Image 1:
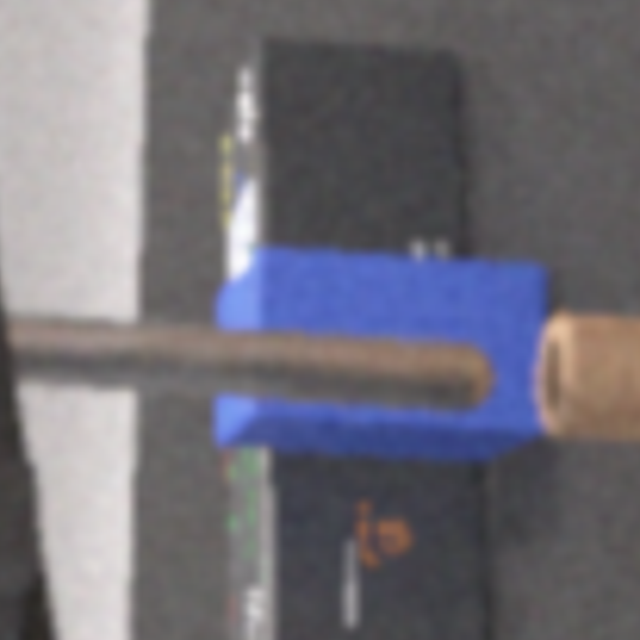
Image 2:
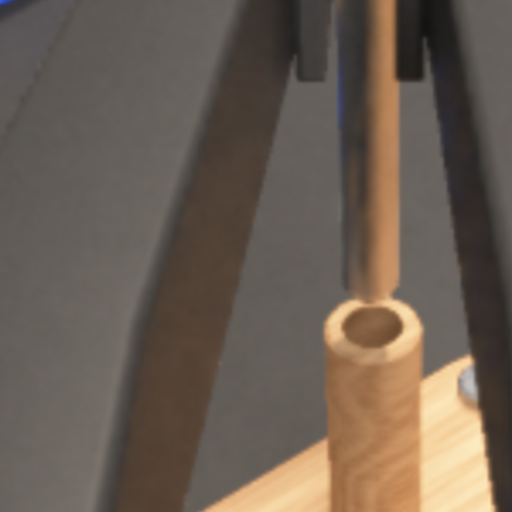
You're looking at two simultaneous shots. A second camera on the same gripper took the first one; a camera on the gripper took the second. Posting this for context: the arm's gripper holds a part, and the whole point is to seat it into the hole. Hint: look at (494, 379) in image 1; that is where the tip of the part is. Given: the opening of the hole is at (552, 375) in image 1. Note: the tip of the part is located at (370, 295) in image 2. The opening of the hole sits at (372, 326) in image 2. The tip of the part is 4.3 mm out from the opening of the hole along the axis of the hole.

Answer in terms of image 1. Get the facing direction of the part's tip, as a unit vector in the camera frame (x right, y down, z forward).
[1.00, 0.07, 0.03]

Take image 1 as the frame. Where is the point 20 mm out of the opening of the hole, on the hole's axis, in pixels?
(269, 358)

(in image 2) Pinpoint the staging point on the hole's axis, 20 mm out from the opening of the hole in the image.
(369, 146)

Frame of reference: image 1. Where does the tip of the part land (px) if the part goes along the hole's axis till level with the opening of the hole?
(555, 383)

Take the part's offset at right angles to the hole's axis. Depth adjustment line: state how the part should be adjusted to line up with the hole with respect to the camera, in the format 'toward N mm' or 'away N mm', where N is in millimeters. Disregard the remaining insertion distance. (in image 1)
away 1 mm

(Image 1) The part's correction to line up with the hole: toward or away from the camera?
Away

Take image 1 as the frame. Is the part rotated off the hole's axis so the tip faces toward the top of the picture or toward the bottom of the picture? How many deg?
0 deg

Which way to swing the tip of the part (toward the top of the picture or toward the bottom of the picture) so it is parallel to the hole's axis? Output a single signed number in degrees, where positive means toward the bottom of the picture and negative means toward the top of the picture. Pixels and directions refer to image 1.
0

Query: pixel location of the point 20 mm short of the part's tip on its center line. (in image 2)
(368, 111)

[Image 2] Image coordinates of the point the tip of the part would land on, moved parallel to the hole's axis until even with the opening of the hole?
(371, 333)

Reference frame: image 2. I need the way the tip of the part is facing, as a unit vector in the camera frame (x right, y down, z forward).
[-0.01, 0.88, 0.47]

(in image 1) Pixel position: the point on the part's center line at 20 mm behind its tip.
(209, 361)
